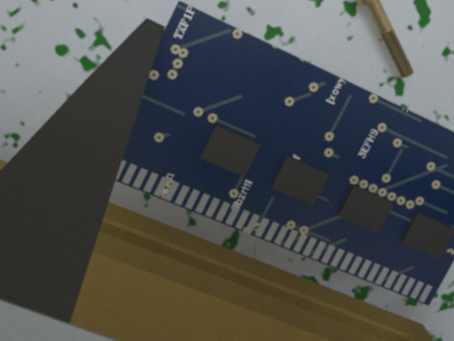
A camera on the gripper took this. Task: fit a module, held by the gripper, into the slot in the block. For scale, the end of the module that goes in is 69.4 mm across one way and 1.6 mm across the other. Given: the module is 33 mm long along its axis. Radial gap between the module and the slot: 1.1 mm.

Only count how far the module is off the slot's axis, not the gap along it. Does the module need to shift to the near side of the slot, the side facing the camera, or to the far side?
far
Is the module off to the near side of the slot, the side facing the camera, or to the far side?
near
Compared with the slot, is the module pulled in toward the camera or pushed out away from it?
Pulled in
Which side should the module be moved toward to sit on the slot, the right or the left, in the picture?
right
